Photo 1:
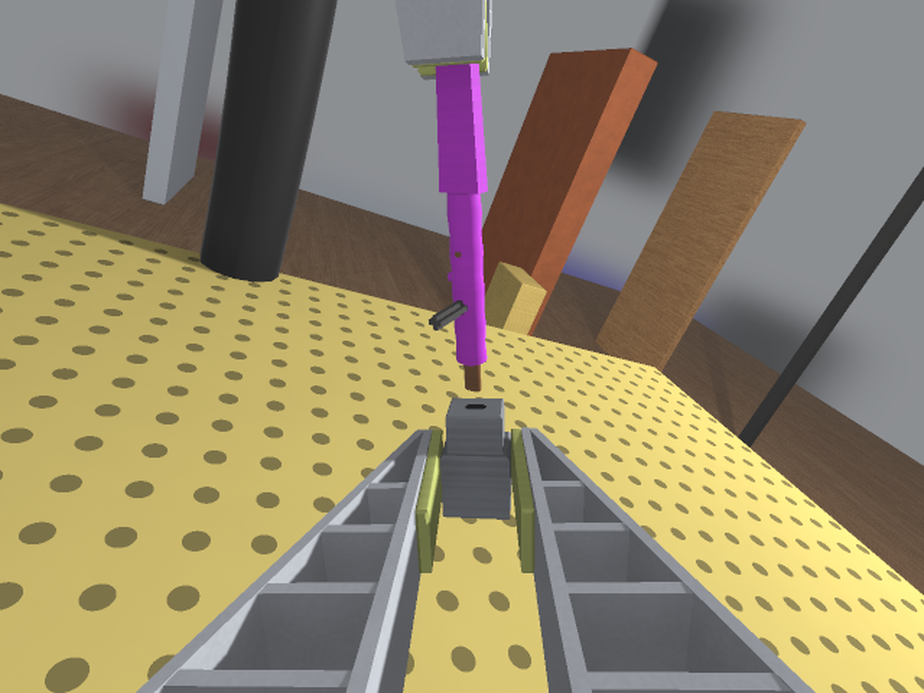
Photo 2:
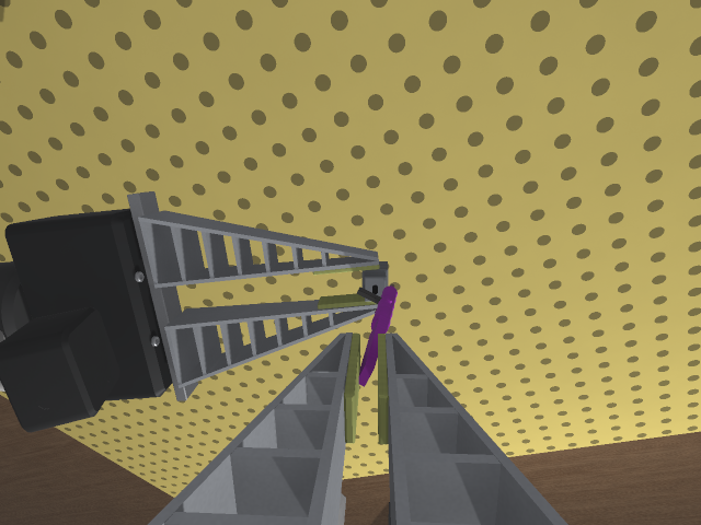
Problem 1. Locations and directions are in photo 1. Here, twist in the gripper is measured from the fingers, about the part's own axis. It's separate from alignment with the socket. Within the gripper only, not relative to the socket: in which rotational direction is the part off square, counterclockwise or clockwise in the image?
Clockwise
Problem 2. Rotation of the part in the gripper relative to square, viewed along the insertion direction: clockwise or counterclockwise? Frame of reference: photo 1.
Clockwise
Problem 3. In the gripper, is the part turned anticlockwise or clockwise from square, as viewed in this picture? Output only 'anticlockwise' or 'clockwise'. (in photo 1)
clockwise
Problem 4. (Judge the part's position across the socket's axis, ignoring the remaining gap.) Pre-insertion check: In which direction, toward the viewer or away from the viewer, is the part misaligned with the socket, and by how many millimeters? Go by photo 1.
Away from the viewer, 7.9 mm
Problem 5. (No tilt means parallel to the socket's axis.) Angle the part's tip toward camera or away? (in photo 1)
toward
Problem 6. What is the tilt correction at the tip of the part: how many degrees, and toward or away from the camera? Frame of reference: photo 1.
7° toward the camera
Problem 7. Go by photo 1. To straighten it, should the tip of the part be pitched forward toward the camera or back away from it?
The tip should be pitched forward toward the camera.
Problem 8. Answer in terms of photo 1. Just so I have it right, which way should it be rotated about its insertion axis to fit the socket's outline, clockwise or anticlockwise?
Anticlockwise
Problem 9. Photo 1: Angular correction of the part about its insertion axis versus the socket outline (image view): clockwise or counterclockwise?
counterclockwise
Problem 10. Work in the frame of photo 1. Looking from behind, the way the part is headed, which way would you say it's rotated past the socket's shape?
Clockwise.
